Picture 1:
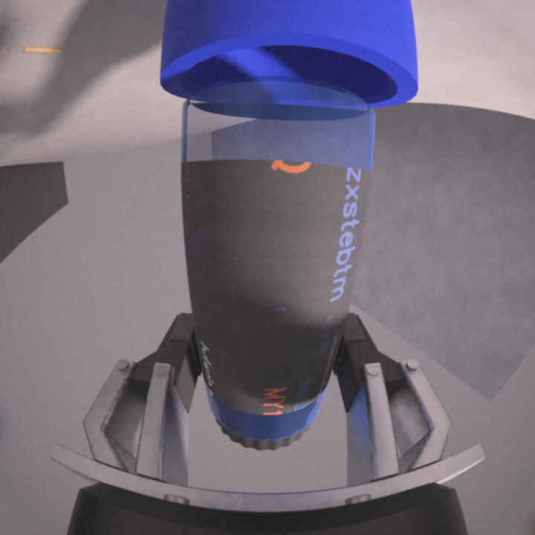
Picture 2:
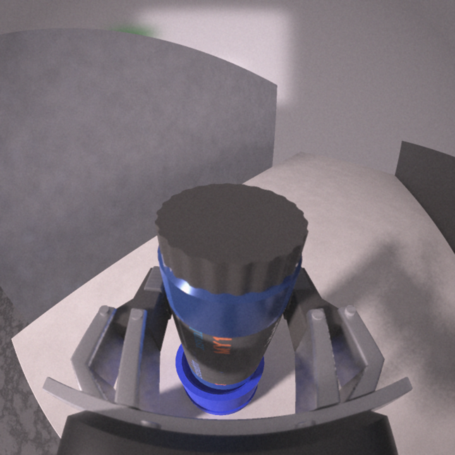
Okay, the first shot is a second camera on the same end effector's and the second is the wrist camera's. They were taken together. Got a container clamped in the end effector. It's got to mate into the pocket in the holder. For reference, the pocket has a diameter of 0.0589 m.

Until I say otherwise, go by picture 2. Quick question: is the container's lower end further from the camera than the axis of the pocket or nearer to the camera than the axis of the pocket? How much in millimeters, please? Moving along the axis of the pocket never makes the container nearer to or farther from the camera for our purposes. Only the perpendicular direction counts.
Nearer, 1.5 mm
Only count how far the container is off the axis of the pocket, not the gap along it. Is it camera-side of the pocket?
Yes.
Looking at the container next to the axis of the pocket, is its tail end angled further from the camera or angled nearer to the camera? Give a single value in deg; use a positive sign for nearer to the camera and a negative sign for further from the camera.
3
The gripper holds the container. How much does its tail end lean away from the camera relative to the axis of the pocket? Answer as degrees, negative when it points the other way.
-3
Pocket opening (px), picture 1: (289, 86)
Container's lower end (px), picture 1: (279, 104)
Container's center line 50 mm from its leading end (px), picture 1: (271, 262)
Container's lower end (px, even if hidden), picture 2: (223, 358)
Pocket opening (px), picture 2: (219, 359)
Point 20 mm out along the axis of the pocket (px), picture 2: (219, 349)
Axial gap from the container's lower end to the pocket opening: 6.5 mm
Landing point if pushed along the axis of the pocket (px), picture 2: (223, 361)
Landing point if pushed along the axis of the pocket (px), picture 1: (279, 84)
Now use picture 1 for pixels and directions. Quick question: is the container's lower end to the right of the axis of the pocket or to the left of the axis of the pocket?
Left
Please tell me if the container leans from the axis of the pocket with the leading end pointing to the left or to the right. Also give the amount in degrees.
Right, 1°
